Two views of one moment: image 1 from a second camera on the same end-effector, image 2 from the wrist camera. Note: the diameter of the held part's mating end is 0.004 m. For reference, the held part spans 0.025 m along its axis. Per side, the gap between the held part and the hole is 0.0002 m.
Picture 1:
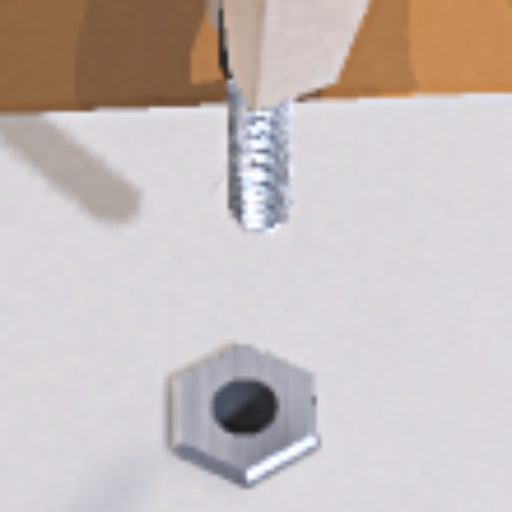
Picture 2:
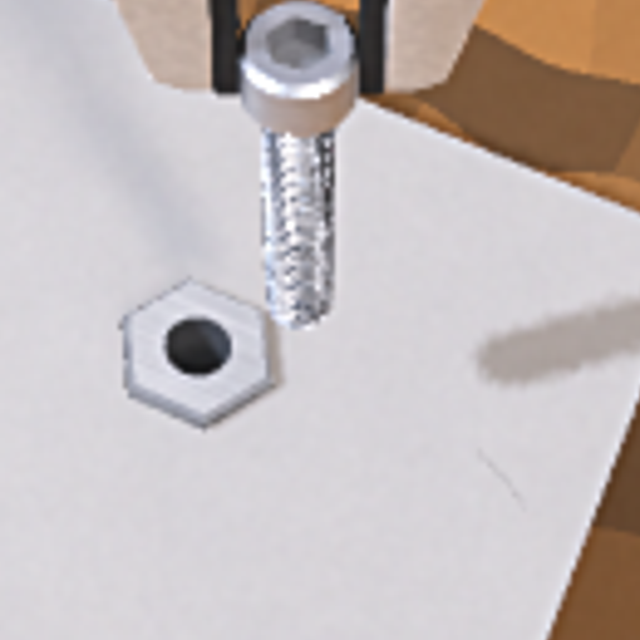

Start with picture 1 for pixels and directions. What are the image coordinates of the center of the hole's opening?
[244, 406]

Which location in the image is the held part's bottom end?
[259, 208]

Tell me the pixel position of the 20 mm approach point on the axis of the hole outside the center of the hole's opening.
[232, 213]

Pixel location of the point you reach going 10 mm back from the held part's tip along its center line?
[260, 116]

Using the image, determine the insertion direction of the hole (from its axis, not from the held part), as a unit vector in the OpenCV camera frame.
[0.04, 0.71, 0.70]

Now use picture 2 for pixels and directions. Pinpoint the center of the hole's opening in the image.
[197, 346]

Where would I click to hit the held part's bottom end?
[299, 302]

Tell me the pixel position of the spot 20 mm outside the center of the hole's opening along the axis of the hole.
[223, 167]

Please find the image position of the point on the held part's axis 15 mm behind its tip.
[299, 153]

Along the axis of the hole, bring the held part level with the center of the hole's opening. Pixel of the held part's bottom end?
[278, 405]

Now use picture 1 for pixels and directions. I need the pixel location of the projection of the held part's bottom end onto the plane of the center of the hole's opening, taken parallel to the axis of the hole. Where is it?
[265, 324]

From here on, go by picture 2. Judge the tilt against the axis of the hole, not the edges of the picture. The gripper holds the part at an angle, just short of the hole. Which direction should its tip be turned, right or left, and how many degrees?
Left, 6 degrees

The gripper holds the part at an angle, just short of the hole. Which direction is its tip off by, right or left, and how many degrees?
Right, 6 degrees

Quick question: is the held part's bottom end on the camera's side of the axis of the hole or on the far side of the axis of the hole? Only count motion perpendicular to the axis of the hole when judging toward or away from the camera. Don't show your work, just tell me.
Camera's side

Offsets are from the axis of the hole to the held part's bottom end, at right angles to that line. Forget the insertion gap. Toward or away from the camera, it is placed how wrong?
Too much toward the camera

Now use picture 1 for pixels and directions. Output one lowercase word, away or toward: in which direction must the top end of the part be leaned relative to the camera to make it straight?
away

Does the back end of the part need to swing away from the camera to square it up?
Yes

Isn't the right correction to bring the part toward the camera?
Yes

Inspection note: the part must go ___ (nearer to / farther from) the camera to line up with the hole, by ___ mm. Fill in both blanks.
Nearer to, 6.2 mm
